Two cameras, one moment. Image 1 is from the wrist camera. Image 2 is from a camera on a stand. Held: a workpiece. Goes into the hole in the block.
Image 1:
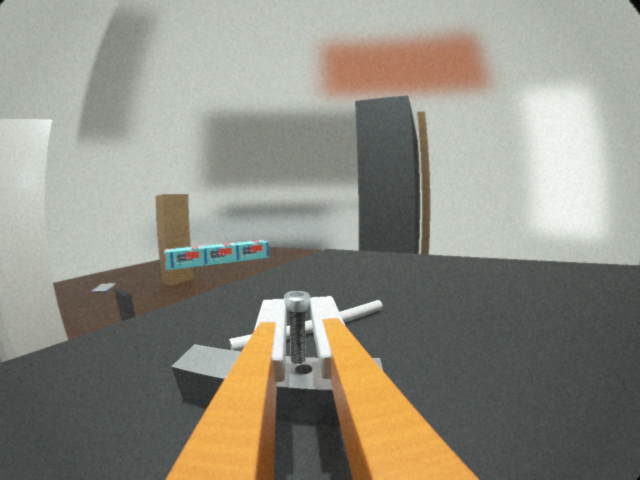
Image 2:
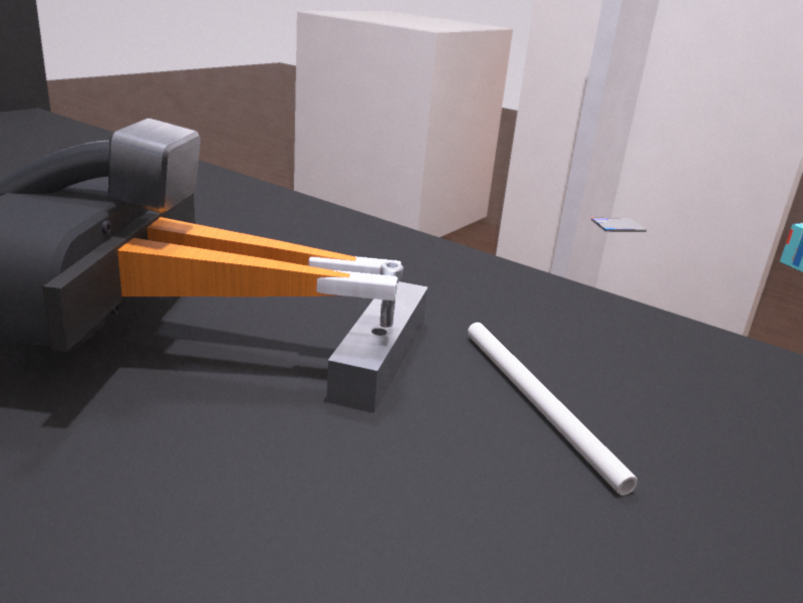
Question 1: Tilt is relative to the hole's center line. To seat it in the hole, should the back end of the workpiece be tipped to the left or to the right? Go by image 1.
left

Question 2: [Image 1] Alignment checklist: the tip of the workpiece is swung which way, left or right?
left

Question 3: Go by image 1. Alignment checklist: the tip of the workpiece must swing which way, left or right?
right

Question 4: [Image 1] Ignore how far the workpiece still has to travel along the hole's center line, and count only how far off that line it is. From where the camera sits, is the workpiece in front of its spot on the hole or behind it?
behind

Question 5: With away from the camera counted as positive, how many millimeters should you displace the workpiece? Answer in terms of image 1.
-3 mm

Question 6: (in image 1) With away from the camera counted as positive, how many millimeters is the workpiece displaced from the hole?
3 mm

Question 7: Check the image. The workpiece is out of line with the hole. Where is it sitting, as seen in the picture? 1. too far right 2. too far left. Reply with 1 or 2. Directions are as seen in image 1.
2

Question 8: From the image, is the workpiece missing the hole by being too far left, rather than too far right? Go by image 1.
Yes
